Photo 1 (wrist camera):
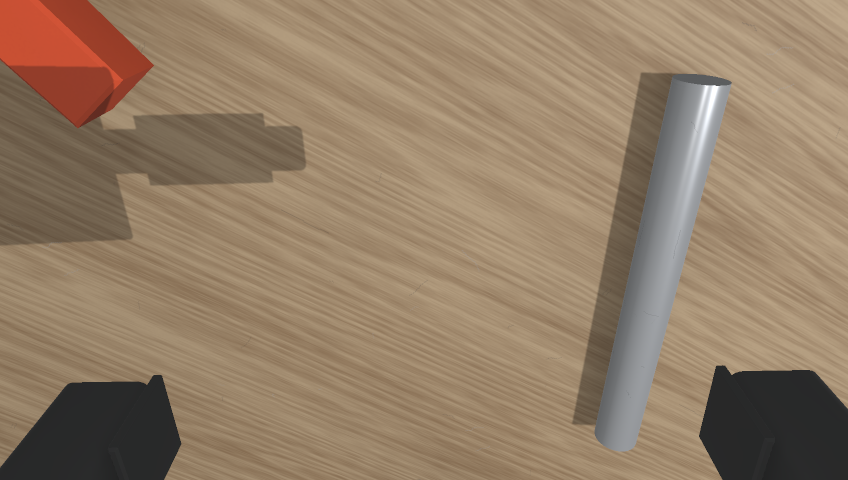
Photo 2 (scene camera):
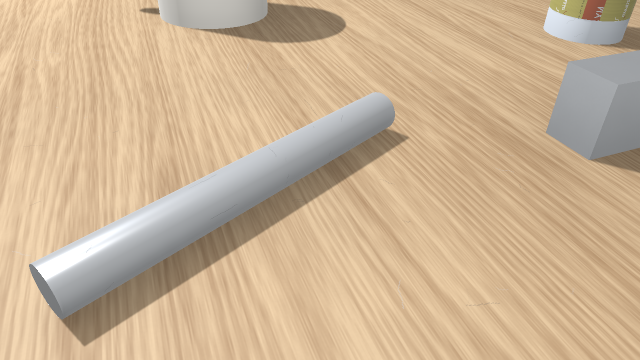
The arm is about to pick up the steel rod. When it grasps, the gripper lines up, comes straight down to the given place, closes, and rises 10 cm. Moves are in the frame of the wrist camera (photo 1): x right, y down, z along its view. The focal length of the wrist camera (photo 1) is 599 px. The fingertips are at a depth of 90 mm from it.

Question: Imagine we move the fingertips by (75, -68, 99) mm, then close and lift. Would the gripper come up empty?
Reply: No
